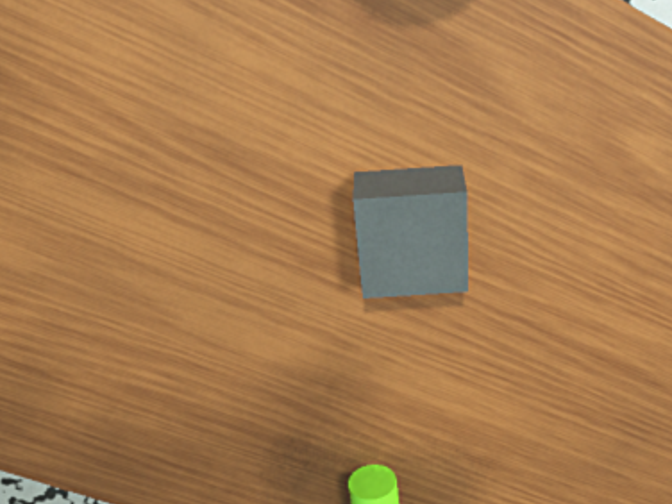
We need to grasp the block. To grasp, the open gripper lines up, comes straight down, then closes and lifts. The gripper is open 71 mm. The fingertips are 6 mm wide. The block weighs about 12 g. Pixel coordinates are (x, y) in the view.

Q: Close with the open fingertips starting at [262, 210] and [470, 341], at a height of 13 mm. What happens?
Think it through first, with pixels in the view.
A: Way in: clear.
The fingers overlap it by 3 mm from their tips.
They meet a corner or a slope.
That's too steep for friction to hold.
Answer: It slips out as the fingers close.
